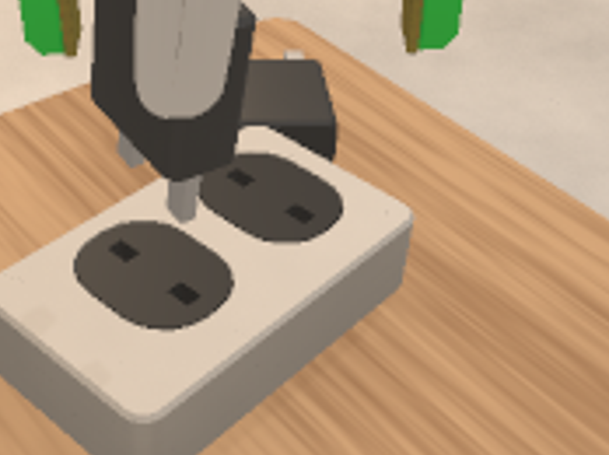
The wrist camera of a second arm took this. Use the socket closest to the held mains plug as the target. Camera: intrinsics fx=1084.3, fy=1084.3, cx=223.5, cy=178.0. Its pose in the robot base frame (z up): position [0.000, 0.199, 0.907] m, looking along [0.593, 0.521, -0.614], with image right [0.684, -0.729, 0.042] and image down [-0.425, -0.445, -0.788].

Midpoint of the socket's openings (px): (153, 271)
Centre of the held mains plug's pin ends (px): (155, 186)
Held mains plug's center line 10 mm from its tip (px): (158, 154)
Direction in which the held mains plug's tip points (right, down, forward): [-0.11, 0.75, 0.65]
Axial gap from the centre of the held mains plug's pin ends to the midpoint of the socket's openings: 27.4 mm
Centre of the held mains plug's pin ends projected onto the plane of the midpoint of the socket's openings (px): (154, 271)
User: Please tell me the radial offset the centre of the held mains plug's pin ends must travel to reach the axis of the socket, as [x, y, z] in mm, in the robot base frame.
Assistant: [-0.3, 0.2, 0.0]
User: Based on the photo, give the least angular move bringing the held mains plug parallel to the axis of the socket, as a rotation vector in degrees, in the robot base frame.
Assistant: [-5, -1, 0]
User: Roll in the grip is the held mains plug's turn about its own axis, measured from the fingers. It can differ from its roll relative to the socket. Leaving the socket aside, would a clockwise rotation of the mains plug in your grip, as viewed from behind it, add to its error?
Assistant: No
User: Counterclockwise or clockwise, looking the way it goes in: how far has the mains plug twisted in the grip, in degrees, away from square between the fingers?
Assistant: counterclockwise, 25 degrees
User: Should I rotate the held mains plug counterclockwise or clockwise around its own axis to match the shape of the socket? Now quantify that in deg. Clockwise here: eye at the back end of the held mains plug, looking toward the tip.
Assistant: 12° counterclockwise
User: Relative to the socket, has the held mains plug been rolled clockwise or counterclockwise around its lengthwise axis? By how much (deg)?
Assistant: 12° clockwise
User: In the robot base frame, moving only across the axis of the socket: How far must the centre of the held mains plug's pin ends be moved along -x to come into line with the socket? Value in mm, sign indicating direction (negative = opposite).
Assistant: 0.3
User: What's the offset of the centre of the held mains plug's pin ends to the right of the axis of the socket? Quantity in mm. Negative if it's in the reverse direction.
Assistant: 0.4
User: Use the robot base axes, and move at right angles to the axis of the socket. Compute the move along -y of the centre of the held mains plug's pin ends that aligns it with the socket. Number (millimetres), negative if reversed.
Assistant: -0.2
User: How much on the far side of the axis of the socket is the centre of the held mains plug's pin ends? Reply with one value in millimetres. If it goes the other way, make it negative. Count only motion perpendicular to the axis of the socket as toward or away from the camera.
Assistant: 0.1
